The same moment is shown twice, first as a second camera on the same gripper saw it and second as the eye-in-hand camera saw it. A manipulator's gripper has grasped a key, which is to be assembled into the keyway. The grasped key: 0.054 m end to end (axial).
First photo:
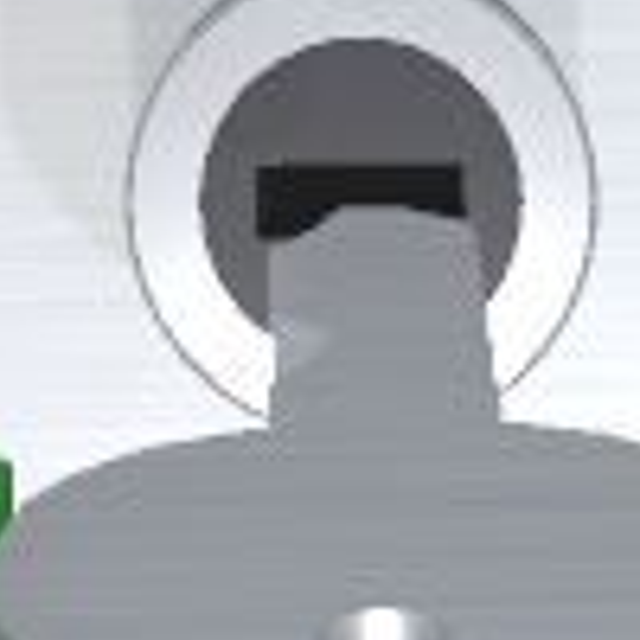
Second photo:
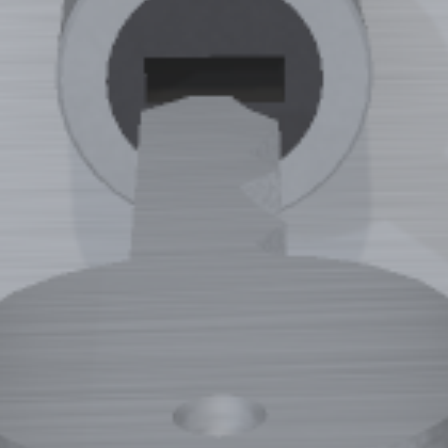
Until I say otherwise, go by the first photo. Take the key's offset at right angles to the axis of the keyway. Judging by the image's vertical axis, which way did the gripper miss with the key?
Down
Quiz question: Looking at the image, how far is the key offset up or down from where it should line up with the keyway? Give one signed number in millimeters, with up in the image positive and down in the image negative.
-0.7 mm
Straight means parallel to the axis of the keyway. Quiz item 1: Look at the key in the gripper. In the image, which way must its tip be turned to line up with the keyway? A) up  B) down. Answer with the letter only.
B
